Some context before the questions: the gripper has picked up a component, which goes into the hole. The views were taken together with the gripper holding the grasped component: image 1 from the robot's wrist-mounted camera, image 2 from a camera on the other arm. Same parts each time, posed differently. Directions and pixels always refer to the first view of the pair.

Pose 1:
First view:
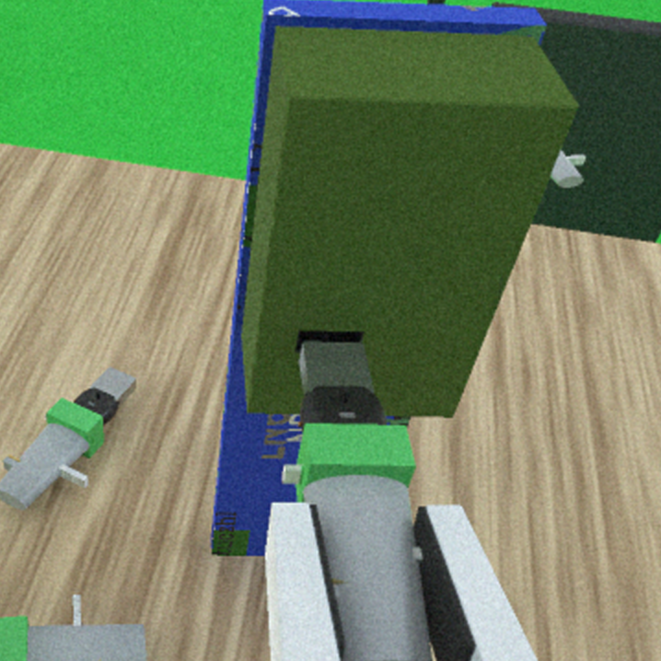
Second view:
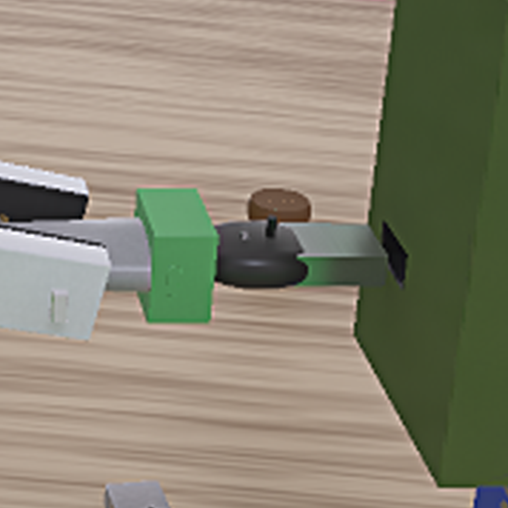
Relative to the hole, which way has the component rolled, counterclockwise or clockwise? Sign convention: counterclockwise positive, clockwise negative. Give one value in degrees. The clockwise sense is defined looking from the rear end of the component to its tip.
0
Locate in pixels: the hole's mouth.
(329, 342)
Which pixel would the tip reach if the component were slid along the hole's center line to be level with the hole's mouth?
(329, 342)

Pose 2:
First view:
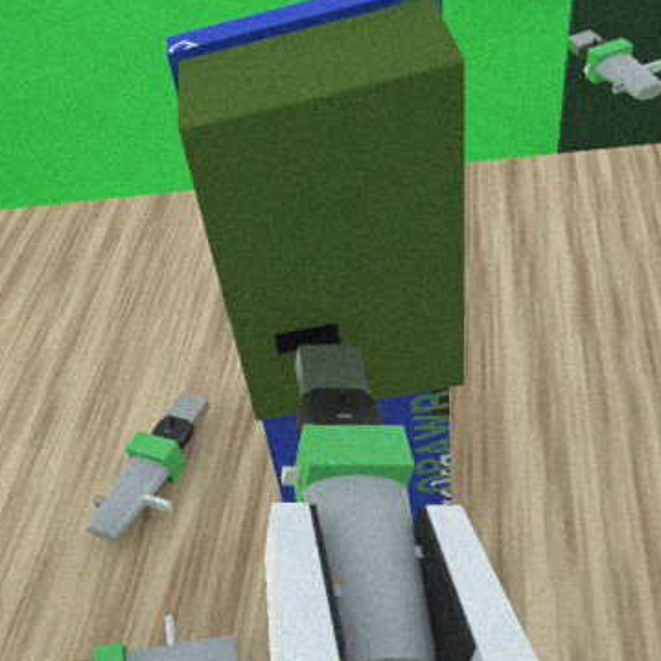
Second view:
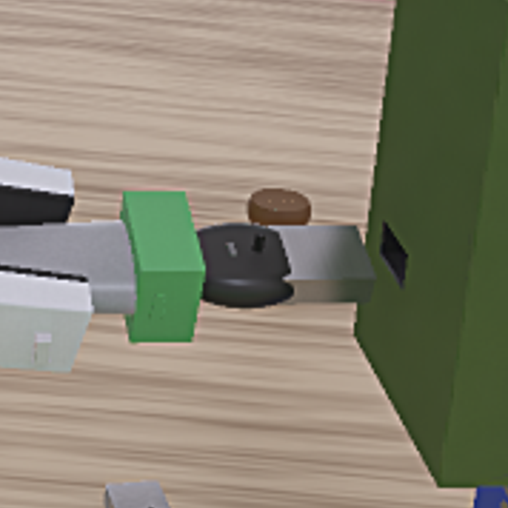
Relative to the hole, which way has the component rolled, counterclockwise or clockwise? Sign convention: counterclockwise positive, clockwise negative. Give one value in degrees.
-16
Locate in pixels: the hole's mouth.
(307, 339)
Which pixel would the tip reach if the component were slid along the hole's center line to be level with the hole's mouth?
(323, 336)

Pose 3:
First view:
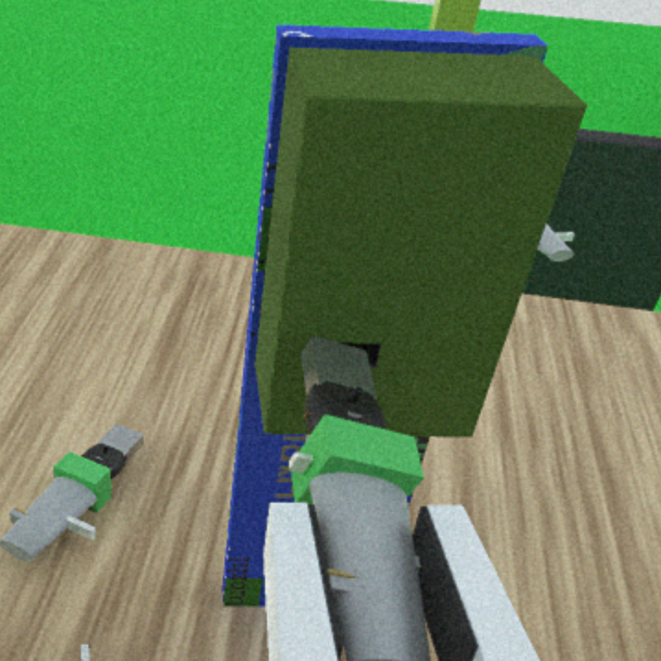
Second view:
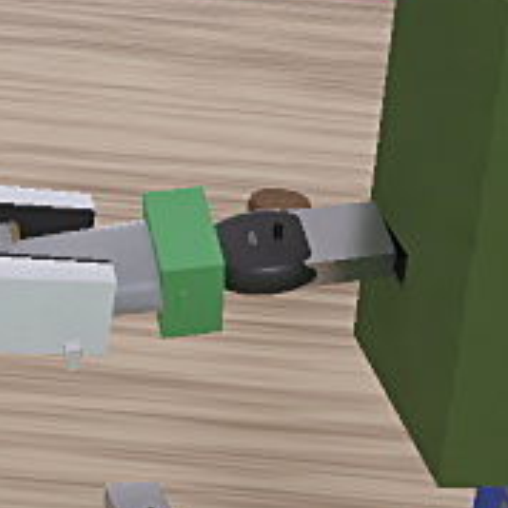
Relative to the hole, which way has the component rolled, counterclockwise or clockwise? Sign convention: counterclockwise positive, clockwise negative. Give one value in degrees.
-17
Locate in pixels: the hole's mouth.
(346, 355)
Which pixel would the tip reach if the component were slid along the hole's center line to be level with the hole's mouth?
(332, 349)

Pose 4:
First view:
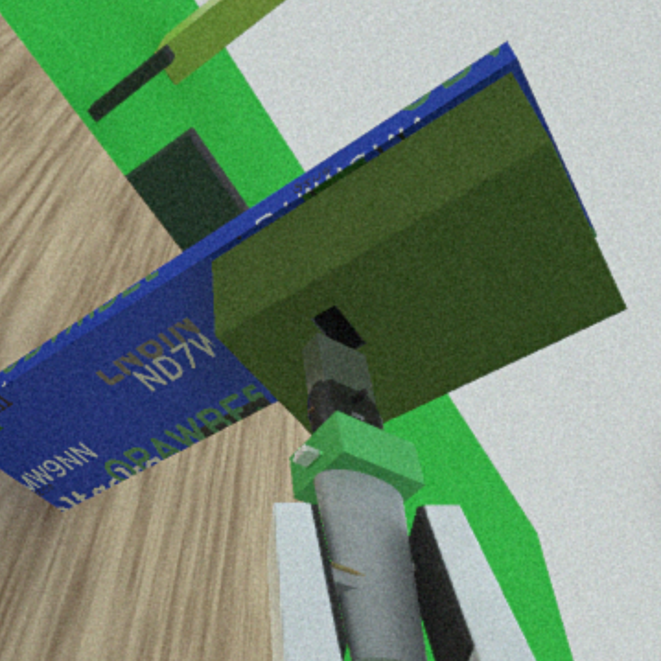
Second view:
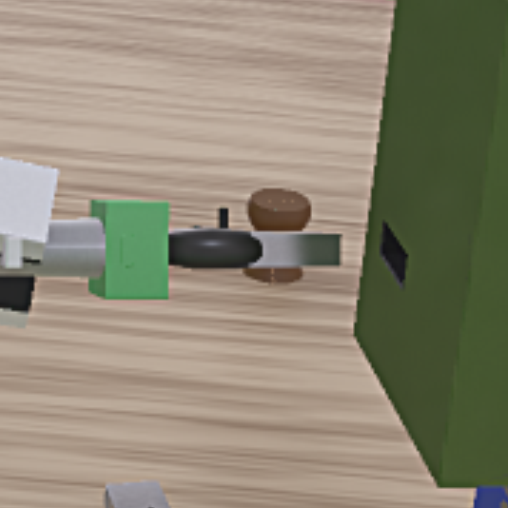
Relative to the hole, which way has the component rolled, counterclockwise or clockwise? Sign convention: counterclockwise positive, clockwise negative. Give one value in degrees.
+23
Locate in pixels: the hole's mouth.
(339, 331)
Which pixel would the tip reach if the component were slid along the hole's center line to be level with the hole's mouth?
(328, 322)
